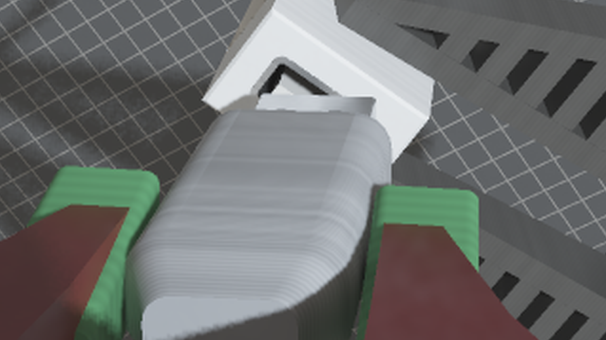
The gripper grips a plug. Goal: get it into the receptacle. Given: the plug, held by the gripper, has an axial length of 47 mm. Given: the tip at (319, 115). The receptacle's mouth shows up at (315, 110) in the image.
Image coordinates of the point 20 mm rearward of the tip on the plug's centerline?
(285, 192)
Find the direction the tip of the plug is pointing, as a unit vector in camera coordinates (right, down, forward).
[0.05, -0.20, 0.98]
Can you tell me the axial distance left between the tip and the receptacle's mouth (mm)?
5.1
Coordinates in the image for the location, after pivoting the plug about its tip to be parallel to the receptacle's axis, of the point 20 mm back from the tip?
(292, 205)
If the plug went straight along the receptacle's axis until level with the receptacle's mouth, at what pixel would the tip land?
(325, 95)
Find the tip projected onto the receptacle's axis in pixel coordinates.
(308, 130)
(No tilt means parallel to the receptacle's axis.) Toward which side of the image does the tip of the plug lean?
Right
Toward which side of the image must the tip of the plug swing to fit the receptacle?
Left
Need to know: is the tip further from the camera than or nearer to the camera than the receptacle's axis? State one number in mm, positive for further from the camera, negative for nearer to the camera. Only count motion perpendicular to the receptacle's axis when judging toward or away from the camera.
-2.0
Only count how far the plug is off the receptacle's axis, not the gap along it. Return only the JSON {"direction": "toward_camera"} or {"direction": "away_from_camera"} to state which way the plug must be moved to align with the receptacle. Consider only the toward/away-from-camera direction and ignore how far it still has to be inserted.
{"direction": "away_from_camera"}
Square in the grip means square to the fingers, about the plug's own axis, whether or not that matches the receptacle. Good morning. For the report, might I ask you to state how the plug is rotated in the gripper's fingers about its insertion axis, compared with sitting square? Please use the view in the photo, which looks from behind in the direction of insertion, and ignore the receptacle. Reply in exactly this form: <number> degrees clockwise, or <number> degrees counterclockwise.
3 degrees counterclockwise
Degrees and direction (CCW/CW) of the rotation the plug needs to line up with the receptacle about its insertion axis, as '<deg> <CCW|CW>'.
36 CW
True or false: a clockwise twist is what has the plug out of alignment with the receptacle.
False
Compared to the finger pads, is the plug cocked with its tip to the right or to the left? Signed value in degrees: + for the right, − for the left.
+3
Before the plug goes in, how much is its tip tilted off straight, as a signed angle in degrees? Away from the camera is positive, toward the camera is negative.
+3°
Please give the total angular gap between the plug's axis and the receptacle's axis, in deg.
4
